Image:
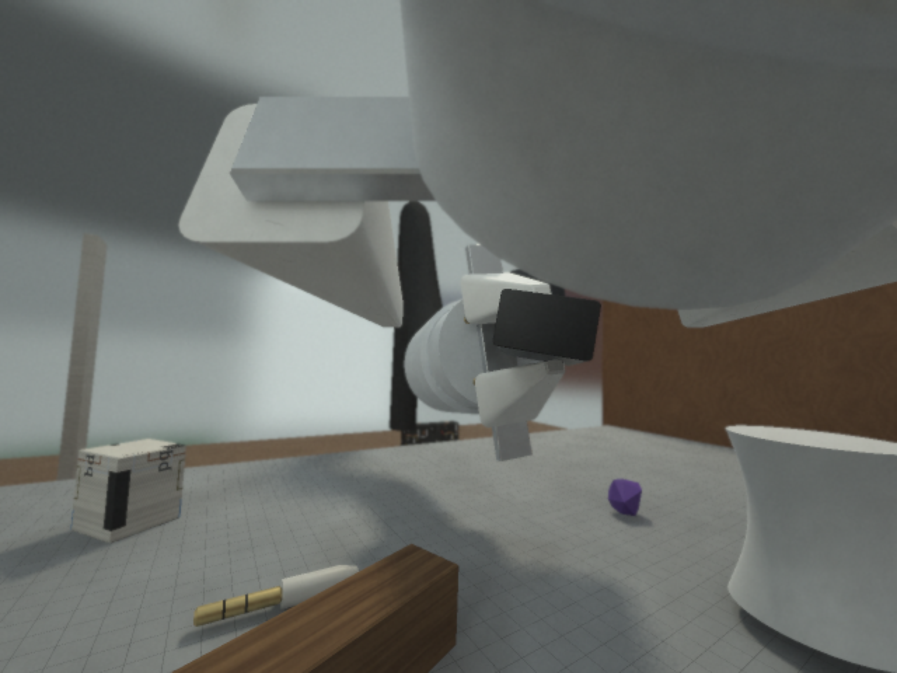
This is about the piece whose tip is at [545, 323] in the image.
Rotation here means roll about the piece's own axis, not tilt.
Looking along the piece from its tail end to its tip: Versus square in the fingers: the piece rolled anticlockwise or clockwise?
Anticlockwise
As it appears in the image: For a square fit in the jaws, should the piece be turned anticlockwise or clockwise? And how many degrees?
Anticlockwise, 19 degrees
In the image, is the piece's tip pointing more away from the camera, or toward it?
Toward
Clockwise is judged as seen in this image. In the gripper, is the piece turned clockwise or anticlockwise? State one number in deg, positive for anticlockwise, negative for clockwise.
-19
